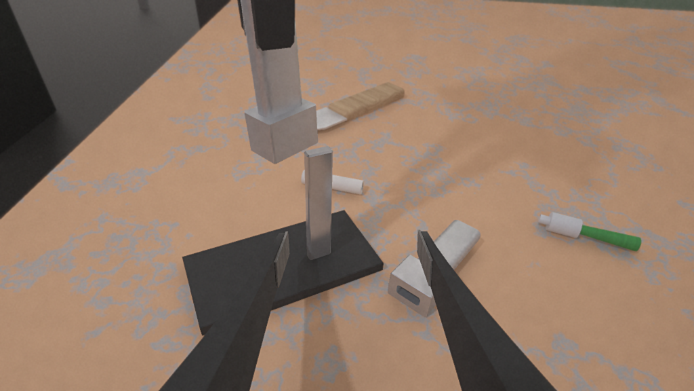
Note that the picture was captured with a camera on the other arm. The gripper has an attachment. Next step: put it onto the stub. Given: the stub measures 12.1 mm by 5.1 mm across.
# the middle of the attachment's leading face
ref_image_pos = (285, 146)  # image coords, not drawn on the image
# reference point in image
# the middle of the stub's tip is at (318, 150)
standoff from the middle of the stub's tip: 7.5 mm
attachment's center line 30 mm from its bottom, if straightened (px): (280, 72)
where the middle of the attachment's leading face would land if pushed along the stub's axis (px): (286, 162)

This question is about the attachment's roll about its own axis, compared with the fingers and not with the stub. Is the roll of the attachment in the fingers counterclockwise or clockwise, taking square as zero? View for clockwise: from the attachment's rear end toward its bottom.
counterclockwise

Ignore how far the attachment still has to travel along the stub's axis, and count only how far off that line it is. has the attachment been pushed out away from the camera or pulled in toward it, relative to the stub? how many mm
pulled in toward the camera, 8.5 mm

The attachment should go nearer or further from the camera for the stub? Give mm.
Further, 8.5 mm.

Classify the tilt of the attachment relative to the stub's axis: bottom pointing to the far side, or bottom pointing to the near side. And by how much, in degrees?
near side, 2°

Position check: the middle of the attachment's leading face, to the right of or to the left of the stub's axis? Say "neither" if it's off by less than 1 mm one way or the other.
left

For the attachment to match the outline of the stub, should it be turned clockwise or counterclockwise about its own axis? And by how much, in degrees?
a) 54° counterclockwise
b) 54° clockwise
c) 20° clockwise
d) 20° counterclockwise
c

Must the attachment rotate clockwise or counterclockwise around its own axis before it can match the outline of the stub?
clockwise

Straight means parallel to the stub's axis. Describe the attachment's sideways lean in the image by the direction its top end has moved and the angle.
Left, 3°

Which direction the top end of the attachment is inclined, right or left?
It is inclined to the left.
